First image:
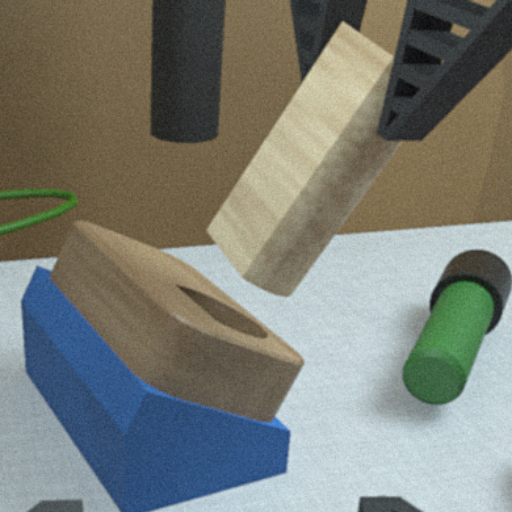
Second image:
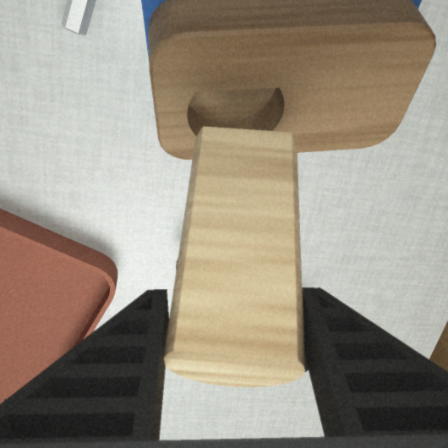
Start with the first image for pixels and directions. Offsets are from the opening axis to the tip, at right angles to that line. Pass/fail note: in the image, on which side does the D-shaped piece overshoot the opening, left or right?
Right

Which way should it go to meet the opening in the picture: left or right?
Left

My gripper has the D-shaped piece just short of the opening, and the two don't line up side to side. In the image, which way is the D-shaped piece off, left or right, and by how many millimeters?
Right, 0.7 mm

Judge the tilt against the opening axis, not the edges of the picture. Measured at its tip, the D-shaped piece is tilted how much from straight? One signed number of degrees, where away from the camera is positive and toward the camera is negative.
+8°

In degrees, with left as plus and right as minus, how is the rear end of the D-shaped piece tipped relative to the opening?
-7°

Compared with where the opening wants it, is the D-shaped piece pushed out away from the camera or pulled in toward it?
Pushed out

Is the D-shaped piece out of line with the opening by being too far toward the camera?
No

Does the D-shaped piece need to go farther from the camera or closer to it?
Closer to the camera, by 1.6 mm.
